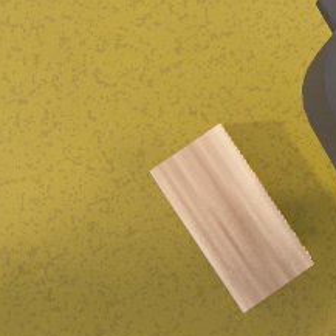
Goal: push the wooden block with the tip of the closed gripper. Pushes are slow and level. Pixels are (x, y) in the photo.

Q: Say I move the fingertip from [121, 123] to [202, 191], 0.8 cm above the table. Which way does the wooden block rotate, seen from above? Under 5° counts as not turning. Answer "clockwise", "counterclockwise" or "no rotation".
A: no rotation
